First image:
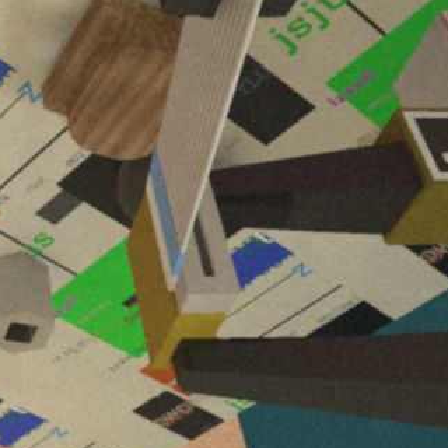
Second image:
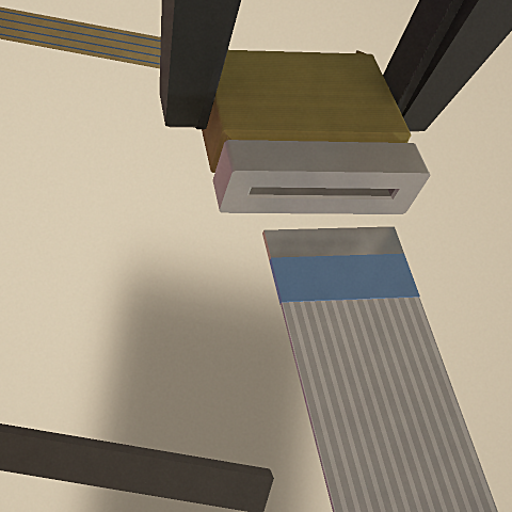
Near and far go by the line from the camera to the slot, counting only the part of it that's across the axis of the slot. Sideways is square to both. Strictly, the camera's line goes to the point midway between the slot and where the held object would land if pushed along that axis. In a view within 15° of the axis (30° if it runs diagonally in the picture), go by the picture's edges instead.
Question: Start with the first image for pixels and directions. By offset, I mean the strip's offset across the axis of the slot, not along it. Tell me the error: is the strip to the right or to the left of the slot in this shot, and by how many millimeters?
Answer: To the left, 3.9 millimeters
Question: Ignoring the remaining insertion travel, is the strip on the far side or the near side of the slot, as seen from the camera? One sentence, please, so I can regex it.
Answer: It is on the near side.
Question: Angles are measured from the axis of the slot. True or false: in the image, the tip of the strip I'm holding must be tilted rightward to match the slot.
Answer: False
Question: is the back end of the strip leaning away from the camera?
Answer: no
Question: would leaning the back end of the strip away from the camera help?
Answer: yes
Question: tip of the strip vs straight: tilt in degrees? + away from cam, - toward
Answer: +5.2°
